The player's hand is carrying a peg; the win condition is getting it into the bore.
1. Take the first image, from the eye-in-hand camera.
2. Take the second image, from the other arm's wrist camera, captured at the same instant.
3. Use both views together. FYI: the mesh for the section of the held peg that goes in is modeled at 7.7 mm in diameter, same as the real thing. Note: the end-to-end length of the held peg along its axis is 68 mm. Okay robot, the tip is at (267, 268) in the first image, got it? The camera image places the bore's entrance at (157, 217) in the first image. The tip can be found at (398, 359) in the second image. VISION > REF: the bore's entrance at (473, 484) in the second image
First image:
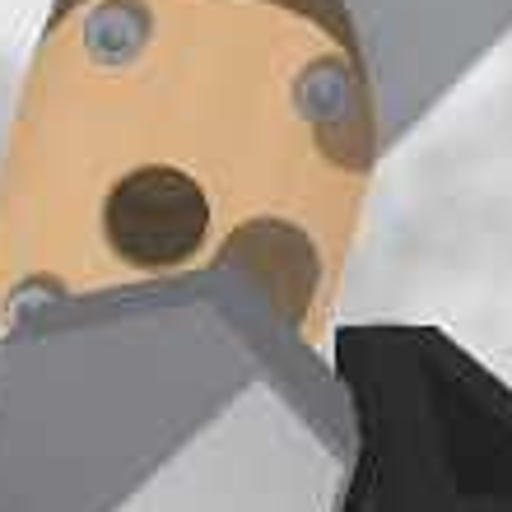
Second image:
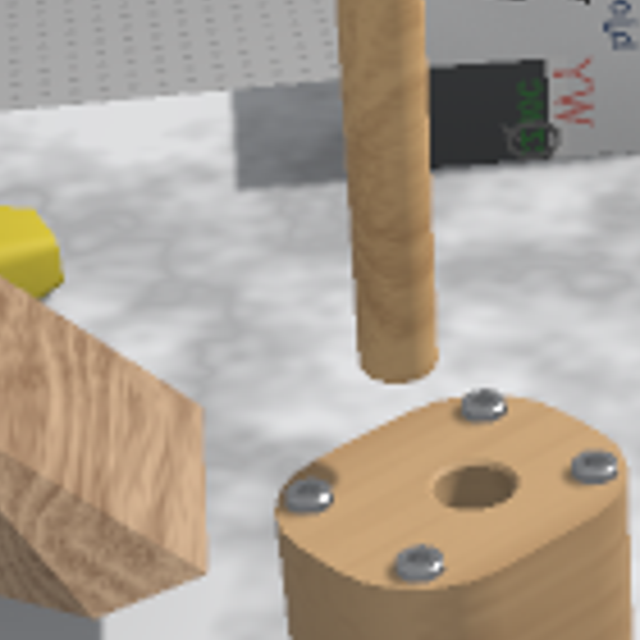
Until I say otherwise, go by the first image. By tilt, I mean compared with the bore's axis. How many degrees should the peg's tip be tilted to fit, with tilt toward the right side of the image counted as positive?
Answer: -6°

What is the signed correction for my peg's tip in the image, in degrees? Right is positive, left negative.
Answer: -6°

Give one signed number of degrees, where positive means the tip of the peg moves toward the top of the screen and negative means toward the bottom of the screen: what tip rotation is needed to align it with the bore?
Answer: 6

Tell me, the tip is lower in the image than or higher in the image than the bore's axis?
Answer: lower
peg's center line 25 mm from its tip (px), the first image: (233, 335)
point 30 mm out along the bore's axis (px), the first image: (146, 330)
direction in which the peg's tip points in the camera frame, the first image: [0.13, -0.09, 0.99]
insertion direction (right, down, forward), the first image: [0.03, -0.19, 0.98]
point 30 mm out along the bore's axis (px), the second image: (454, 214)
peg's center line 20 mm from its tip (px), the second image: (389, 191)
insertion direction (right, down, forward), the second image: [-0.02, 0.83, 0.55]
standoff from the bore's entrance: 11.7 mm
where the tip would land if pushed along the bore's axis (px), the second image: (406, 459)
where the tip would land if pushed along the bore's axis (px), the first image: (265, 228)

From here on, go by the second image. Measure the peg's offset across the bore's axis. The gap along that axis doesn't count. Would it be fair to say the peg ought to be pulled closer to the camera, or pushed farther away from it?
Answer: pulled

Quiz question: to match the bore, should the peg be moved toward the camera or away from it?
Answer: Toward it
